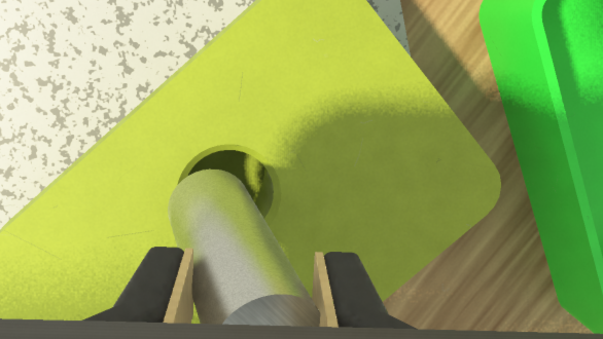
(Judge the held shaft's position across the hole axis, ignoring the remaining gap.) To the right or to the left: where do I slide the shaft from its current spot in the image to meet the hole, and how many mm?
To the right, 5.0 mm
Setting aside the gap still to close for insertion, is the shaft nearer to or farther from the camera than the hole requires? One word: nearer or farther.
farther
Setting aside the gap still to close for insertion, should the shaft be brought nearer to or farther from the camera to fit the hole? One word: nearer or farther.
nearer
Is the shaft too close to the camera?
No.
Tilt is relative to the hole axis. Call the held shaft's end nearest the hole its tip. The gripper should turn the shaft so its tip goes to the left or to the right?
So the tip goes to the right.
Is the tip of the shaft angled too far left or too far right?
Too far left
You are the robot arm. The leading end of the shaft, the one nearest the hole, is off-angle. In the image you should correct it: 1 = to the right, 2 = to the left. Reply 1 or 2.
1
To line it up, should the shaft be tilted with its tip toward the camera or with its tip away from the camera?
Tilt it 10° with its tip away from the camera.
